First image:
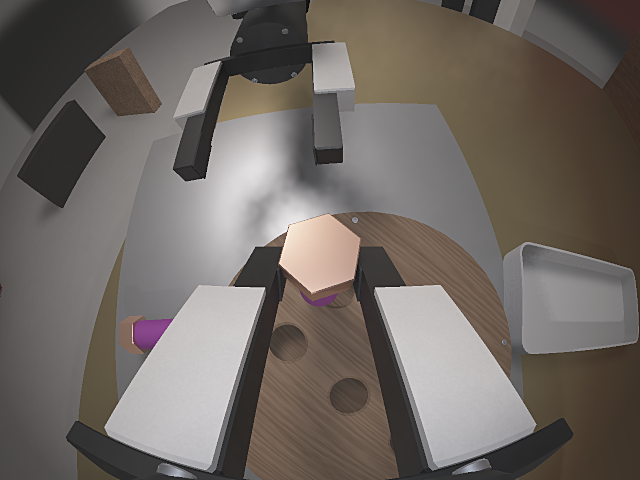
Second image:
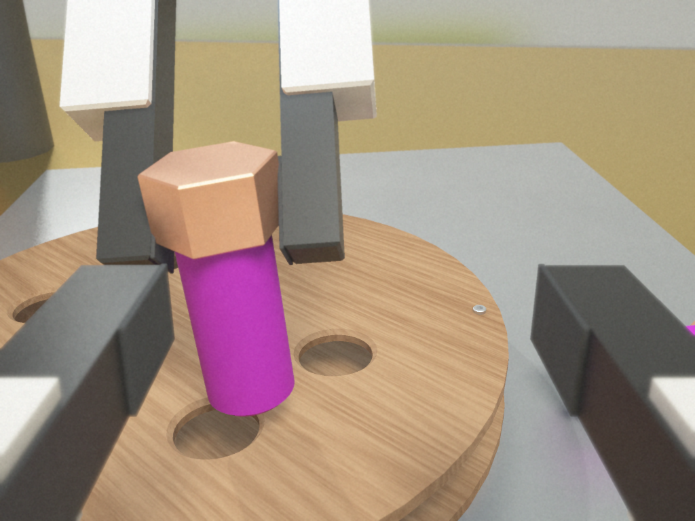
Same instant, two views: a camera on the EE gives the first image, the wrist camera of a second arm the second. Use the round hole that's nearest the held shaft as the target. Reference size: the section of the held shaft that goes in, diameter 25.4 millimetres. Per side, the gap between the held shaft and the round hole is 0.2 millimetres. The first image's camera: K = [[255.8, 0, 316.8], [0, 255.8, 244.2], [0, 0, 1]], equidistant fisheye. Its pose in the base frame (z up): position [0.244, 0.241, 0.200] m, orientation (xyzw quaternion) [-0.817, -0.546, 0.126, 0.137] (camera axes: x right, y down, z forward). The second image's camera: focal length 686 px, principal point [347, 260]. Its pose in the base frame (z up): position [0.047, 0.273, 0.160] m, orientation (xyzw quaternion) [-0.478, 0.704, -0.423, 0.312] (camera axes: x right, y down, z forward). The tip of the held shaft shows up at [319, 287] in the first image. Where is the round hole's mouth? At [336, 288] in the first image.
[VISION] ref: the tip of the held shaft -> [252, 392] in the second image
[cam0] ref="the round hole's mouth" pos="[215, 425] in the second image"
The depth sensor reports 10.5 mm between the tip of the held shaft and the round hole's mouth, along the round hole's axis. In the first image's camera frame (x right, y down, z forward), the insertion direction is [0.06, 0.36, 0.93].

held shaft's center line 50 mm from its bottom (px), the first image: [319, 266]
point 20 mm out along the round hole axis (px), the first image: [337, 281]
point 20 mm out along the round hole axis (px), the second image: [207, 370]
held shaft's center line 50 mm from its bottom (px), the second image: [223, 238]
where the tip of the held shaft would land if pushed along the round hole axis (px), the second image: [255, 420]
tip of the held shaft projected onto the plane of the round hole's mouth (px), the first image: [319, 290]
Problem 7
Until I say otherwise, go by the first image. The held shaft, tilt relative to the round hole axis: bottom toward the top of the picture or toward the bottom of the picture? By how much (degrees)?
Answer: 0 degrees
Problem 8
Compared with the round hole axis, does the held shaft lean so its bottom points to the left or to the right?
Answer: left
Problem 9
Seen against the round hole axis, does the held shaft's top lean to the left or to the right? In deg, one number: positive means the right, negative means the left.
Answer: 3
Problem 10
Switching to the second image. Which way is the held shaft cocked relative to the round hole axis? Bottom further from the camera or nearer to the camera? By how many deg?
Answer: nearer, 1 degree
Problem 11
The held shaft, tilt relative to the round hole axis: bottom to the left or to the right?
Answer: right
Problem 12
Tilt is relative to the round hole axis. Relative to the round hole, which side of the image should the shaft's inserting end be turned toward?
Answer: Left
